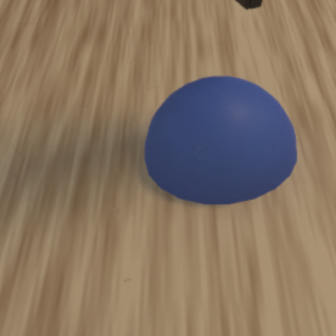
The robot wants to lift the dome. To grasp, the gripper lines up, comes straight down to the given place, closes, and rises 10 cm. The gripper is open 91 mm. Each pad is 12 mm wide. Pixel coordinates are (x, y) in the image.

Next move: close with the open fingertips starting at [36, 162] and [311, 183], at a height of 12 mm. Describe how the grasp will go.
A finger catches its edge, and pushes it aside.
